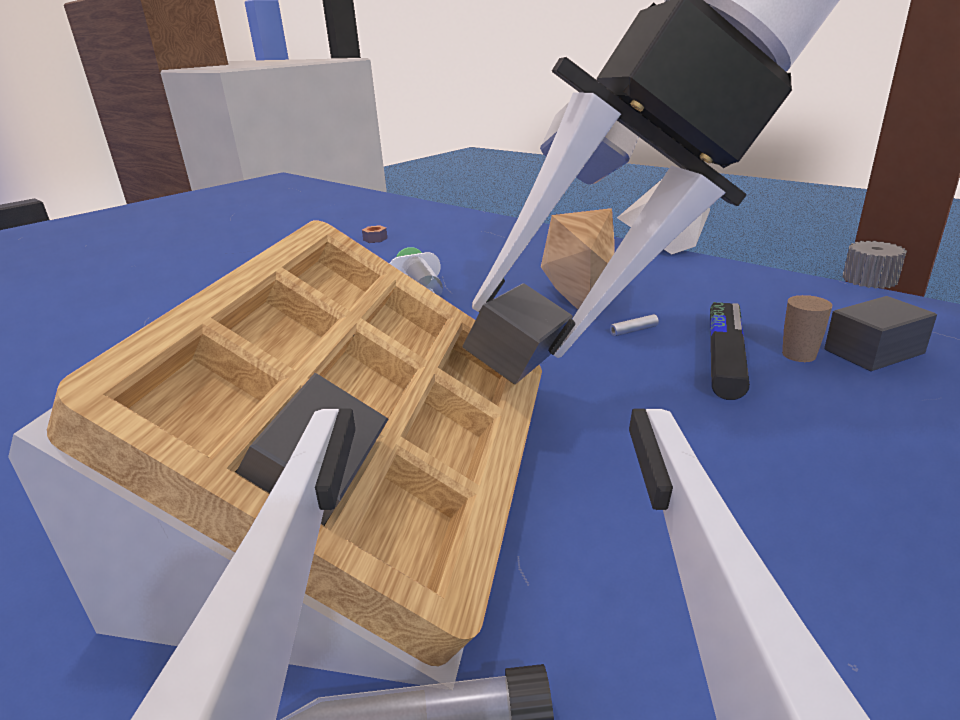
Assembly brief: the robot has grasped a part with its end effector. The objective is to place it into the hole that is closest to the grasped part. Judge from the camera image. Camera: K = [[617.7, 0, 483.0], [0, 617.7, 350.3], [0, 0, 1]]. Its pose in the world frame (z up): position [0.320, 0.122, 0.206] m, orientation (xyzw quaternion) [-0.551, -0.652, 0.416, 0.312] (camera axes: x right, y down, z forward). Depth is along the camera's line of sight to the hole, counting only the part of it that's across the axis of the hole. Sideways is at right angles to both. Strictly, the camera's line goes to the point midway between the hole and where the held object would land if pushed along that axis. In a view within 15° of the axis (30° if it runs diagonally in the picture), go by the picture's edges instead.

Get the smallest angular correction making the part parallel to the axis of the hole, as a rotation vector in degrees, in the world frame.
[-8, 0, 0]

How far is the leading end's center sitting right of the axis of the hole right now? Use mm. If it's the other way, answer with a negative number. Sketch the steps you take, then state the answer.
Leading end at (507, 352), hole at (481, 363)
Gap along the axis ≈ 9.0 mm
Pushed straight in, it lands at (497, 366)
Its miss has a component of 14.5 px right
Scale that way ≈ 2.2 px/mm
Offset = 14.5 / 2.2 = 6.6 mm
=> 6.6

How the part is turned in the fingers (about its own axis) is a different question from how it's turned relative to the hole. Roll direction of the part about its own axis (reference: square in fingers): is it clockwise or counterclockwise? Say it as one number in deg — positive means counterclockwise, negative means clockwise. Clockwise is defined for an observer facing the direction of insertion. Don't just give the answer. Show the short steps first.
Across its leading end, its midline runs from (484, 336) to (531, 369)
Square in the fingers, that would run from (480, 342) to (534, 362)
So it's rolled about 29° clockwise
=> -29

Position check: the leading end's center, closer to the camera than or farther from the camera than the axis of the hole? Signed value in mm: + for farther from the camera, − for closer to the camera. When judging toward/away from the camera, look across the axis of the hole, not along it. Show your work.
Leading end at (507, 352), hole at (481, 363)
Gap along the axis ≈ 9.0 mm
Pushed straight in, it lands at (497, 366)
Its miss has a component of 7.0 px farther from the camera
Scale that way ≈ 1.1 px/mm
Offset = 7.0 / 1.1 = 6.4 mm
=> 6.4

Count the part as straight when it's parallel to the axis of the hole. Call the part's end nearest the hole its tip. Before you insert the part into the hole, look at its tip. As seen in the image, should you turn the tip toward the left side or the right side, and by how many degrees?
The left side, 8 degrees

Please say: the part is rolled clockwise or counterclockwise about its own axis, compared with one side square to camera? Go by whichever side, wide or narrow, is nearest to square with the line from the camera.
Clockwise

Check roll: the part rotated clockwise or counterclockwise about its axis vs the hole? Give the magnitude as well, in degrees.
17° clockwise

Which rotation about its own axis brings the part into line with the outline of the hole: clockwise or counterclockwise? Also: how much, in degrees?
17° counterclockwise

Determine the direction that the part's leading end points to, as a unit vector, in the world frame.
[0.00, -0.45, -0.89]

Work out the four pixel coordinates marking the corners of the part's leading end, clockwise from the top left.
(464, 349), (502, 324), (547, 355), (513, 384)

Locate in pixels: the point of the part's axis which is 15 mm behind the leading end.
(521, 326)

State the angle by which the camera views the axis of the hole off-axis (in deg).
60

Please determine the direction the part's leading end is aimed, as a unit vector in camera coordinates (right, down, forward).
[-0.40, 0.77, 0.50]

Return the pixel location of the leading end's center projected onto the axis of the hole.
(491, 349)

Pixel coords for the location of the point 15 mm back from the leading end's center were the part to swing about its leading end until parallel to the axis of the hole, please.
(525, 328)
